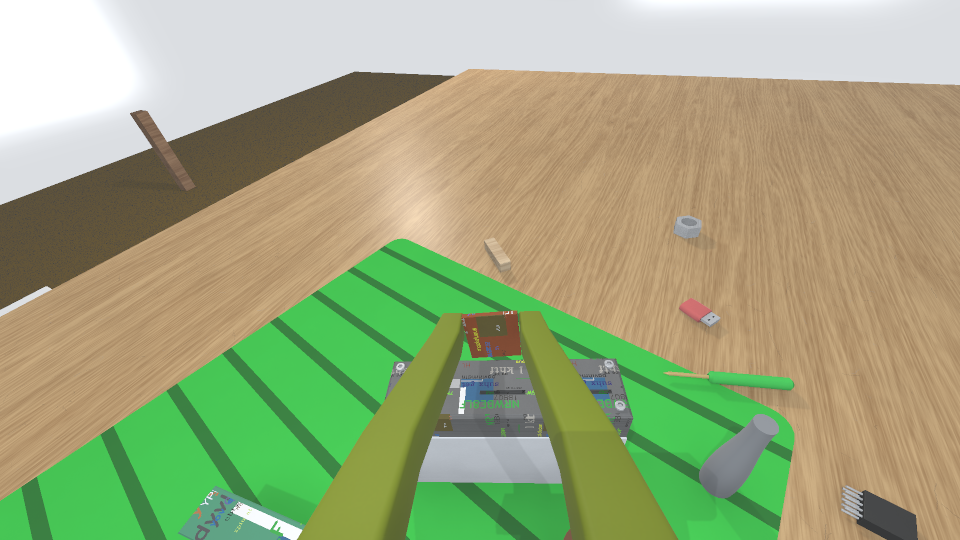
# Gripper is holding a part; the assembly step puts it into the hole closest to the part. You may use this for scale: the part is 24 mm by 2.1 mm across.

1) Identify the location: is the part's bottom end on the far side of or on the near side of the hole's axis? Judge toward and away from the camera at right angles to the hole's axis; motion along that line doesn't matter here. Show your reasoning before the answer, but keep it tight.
Bottom at x=496, y=355, hole at x=502, y=392
Gap along the axis ≈ 30.4 mm
Pushed straight in, it lands at x=499, y=389
Its miss has a component of 3.2 px to the far side
Scale that way ≈ 1.67 px/mm
Offset = 3.2 / 1.67 = 1.9 mm
Answer: far side
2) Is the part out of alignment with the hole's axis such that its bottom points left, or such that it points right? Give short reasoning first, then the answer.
Bottom at x=496, y=355
30 mm back along its center line: x=489, y=316
If it were straight, that would be at x=493, y=312
The difference has a component of 3.9 px left
At about 2.32 px/mm, that's 3.9 / 2.32 = 1.7 mm
Its upper end leans asin(1.7 / 30) = 3° that way, so its bottom points right
Answer: right
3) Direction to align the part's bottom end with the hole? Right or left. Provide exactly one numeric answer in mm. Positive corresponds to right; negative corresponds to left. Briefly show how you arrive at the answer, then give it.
Bottom at x=496, y=355, hole at x=502, y=392
Gap along the axis ≈ 30.4 mm
Pushed straight in, it lands at x=499, y=389
Its miss has a component of 2.9 px left
Scale that way ≈ 1.86 px/mm
Offset = 2.9 / 1.86 = 1.6 mm
Answer: 1.6
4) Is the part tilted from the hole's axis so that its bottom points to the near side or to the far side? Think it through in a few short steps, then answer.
If it were straight, the part would be seen about 36° from end-on
It's seen about 33° from end-on
Its upper end leans 36 - 33 = 3° to the near side, so its bottom points to the far side
Answer: far side
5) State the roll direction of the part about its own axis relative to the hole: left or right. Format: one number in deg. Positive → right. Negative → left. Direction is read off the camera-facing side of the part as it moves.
1
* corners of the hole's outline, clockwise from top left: x=479, y=390, x=525, y=390, x=525, y=394, x=479, y=394
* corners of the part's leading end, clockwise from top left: x=472, y=354, x=521, y=351, x=521, y=355, x=472, y=358
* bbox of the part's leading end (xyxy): [472, 351, 521, 358]
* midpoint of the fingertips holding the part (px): x=491, y=324
